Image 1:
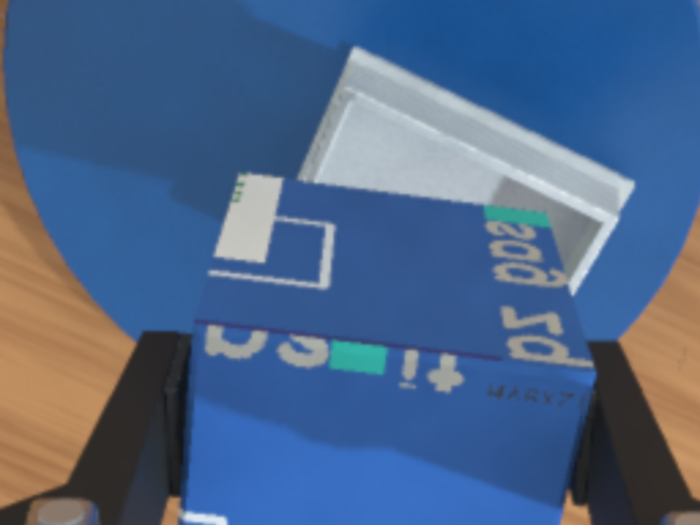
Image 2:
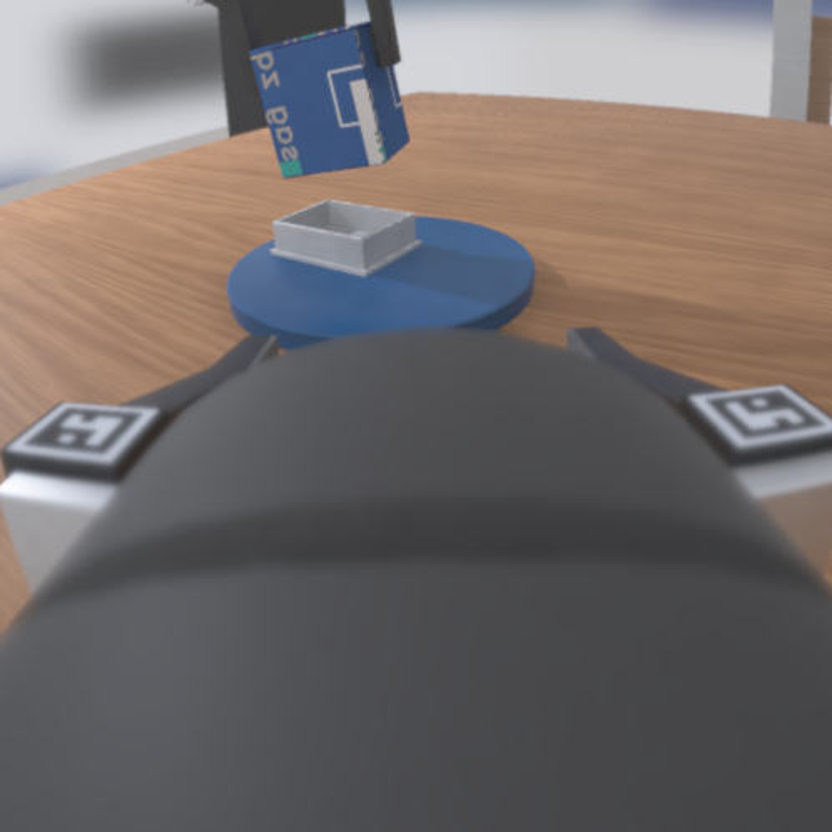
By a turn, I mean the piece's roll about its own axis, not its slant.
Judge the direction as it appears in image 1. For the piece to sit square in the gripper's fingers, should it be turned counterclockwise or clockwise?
Counterclockwise
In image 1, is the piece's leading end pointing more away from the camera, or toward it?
Away
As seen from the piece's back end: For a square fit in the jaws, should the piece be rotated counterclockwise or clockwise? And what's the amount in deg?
6 degrees counterclockwise
